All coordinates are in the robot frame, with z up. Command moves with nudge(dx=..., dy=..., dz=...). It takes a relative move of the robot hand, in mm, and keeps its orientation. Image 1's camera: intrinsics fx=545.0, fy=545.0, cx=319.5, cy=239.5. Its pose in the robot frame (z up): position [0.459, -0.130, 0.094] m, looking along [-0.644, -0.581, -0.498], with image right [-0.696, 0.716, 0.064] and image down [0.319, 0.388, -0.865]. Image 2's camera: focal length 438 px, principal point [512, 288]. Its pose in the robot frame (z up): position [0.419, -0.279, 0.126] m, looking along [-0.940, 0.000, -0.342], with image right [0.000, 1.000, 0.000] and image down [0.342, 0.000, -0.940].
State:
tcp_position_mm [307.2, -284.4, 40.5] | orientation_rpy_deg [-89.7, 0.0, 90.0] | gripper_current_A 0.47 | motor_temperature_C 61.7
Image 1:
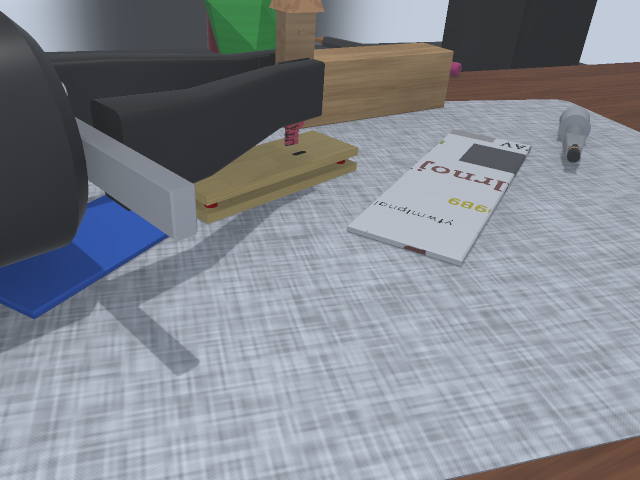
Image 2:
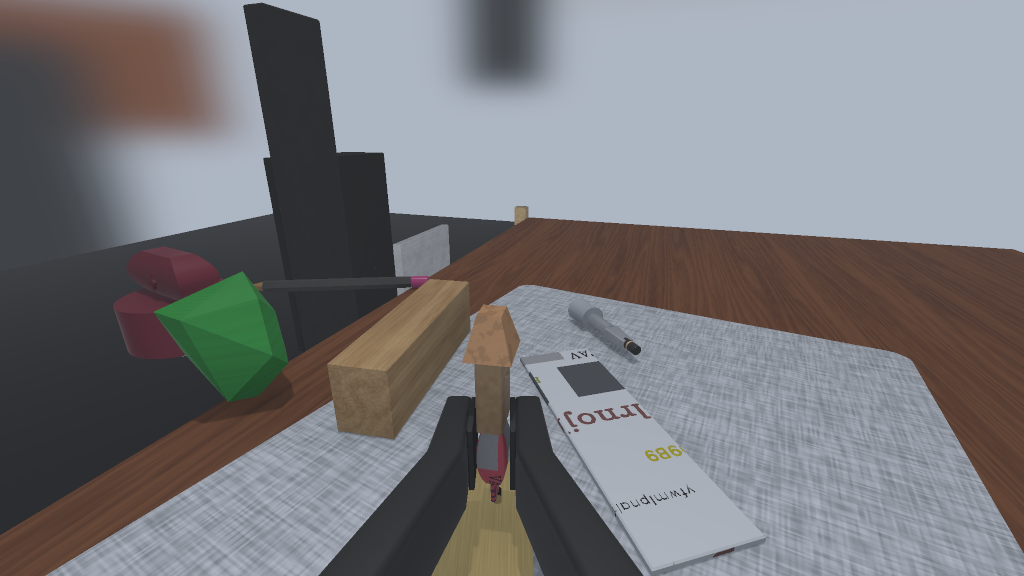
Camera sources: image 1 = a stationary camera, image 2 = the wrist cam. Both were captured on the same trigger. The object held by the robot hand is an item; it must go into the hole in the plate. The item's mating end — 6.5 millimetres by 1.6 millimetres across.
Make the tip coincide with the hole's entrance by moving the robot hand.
nudge(dx=-4.2, dy=0.7, dz=-4.5)
